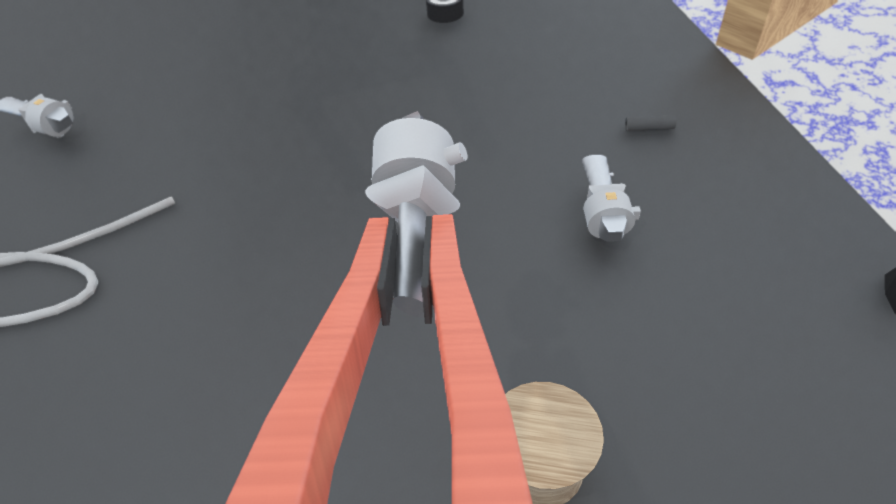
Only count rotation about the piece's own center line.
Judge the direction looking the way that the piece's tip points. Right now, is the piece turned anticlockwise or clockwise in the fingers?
Anticlockwise
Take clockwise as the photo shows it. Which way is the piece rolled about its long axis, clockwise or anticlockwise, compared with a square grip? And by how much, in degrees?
27° anticlockwise
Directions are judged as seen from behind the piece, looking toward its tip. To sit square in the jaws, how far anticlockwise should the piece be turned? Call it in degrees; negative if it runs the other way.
-27
